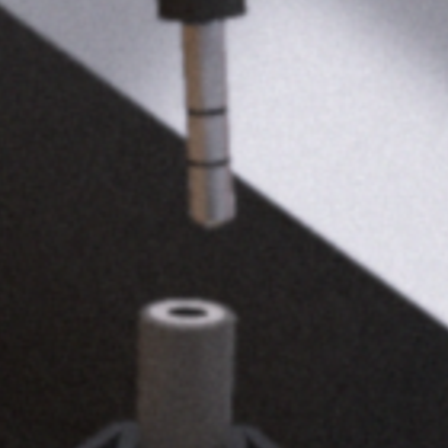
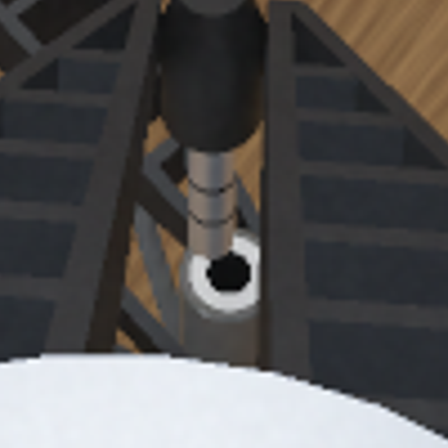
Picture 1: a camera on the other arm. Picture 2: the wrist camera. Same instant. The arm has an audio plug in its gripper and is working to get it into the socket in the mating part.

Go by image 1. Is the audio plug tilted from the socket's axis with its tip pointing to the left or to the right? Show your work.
Tip at (212, 220)
30 mm back along its center line: (202, 15)
If it were straight, that would be at (220, 13)
The difference has a component of 18.5 px to the left
At about 7.1 px/mm, that's 18.5 / 7.1 = 2.6 mm
Its tail end leans asin(2.6 / 30) = 5° that way, so its tip points to the right
Answer: Right
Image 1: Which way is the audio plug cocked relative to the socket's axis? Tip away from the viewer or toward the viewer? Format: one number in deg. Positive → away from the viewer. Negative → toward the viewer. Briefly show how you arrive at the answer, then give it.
If it were straight, the audio plug would be seen about 78° from end-on
It's seen about 72° from end-on
Its tail end leans 78 - 72 = 6° toward the viewer, so its tip points away from the viewer
Answer: +6
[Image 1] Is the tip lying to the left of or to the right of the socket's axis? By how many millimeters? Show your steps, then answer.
Tip at (212, 220), socket at (187, 312)
Gap along the axis ≈ 14.7 mm
Pushed straight in, it lands at (209, 314)
Its miss has a component of 21.8 px to the right
Scale that way ≈ 6.48 px/mm
Offset = 21.8 / 6.48 = 3.4 mm
Answer: Right, 3.4 mm
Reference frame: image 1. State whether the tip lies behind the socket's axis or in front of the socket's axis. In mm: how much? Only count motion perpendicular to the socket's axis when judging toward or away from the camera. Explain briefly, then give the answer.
Image 1: tip at (212, 220), socket at (187, 312)
Image 2: tip at (210, 242), socket at (229, 272)
Let g be the gap along the axis, d the offset away from image 1's camera, and s the offset to the right in image 1
s ≈ 3.4 mm
In image 1 it looks 13.9 mm out along the axis: 0.96 g + 0.29 d = 13.9
In image 2 it looks -2.7 mm across the axis (right is positive): 0.74 d - 0.67 s = -2.7
Solving: g = 14.7 mm, d = -0.6 mm
Answer: In front, 0.6 mm
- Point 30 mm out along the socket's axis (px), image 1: (193, 116)
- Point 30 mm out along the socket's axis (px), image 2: (234, 180)
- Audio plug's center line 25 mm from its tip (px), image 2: (211, 135)
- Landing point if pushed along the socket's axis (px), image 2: (209, 284)
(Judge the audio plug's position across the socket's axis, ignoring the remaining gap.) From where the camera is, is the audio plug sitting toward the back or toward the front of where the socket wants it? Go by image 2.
front
